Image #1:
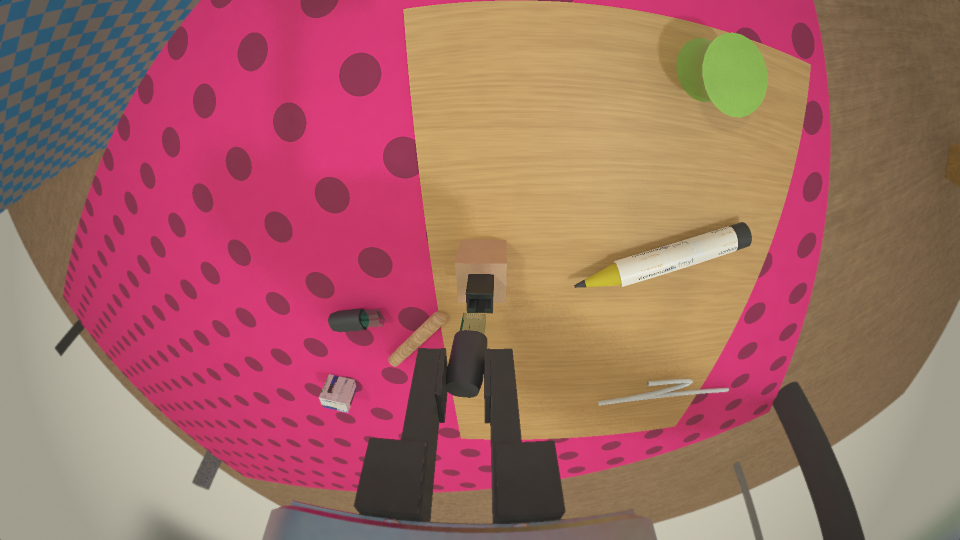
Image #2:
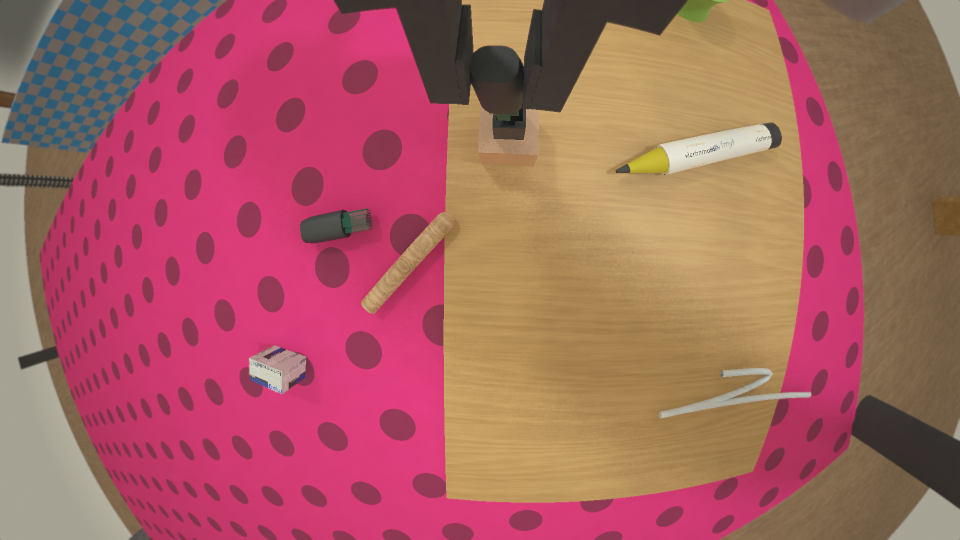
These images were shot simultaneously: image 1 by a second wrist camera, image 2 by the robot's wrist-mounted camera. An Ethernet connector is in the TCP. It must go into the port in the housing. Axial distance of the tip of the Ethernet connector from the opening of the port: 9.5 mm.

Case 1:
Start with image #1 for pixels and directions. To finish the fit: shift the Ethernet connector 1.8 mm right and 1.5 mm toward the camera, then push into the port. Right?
No. Tilt the Ethernet connector's tail end 3° right and 4° toward the camera, pivoting on its tip. Then make that move, and guide it straight in.

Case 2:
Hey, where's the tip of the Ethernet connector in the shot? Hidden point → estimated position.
(474, 317)

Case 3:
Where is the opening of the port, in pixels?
(479, 303)

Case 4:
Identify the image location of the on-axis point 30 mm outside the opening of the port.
(476, 345)

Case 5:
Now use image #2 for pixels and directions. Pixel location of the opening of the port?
(509, 113)

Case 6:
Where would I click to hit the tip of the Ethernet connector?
(504, 108)

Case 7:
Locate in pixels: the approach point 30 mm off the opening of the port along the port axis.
(510, 84)

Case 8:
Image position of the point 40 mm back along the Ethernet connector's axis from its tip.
(495, 68)

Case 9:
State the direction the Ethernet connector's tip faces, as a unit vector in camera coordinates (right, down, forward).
[0.13, -0.16, 0.98]

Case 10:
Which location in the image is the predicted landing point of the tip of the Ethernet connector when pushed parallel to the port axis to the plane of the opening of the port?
(504, 116)

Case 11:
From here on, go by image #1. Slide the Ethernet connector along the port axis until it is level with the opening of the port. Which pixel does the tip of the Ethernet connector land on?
(476, 305)

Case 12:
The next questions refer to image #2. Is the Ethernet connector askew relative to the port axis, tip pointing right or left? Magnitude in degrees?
right, 3°

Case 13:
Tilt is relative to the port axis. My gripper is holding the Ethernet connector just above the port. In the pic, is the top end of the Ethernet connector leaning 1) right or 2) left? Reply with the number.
2

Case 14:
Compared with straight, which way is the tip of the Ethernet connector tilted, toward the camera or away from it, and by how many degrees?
Away from the camera, 4°

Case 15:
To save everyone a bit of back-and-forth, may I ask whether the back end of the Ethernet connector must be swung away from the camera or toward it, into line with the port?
Away
